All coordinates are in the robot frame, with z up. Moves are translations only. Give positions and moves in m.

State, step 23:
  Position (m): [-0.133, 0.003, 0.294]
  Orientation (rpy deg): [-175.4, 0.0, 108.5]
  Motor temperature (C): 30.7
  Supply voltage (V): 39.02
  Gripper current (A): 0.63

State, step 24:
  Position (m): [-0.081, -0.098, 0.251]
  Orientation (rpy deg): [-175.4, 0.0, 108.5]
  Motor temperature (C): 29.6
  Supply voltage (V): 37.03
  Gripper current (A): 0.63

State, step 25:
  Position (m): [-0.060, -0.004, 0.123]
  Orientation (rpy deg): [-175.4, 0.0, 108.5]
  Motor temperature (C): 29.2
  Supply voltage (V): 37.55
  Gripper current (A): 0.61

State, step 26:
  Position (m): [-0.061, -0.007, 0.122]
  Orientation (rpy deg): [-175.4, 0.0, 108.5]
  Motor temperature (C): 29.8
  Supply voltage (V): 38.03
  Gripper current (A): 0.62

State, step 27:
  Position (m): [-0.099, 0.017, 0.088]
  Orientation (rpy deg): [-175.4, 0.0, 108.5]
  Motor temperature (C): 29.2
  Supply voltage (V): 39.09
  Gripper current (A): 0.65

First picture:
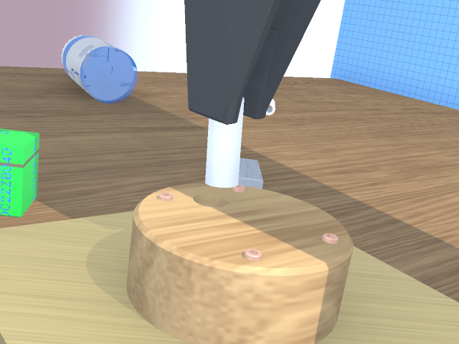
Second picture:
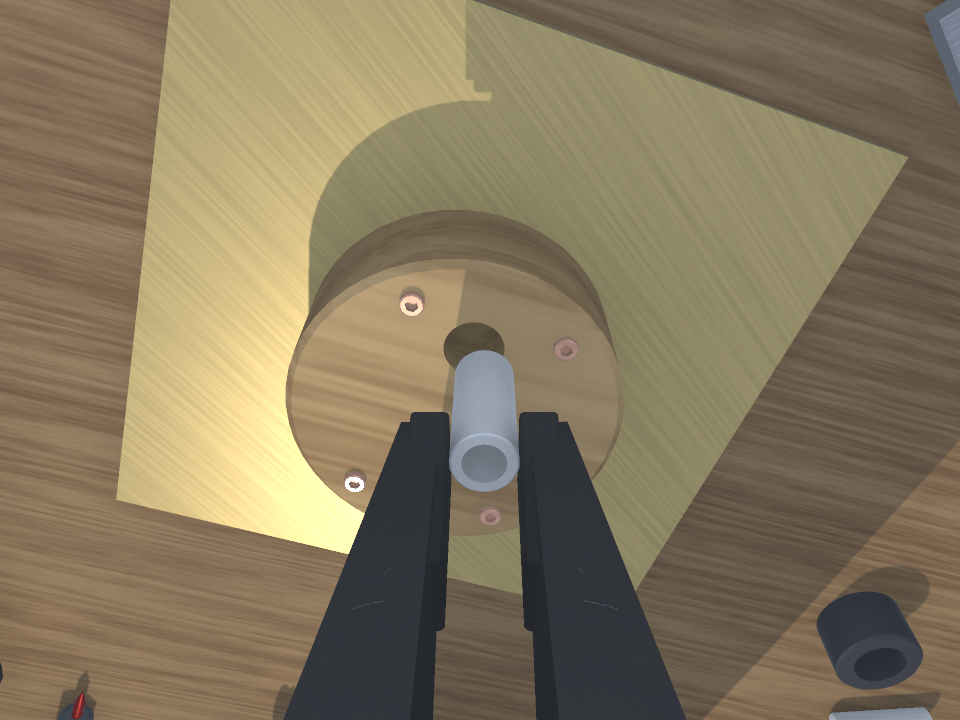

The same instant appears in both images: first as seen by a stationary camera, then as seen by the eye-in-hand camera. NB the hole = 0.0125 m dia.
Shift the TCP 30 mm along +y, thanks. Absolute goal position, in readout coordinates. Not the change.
[-0.099, 0.047, 0.088]
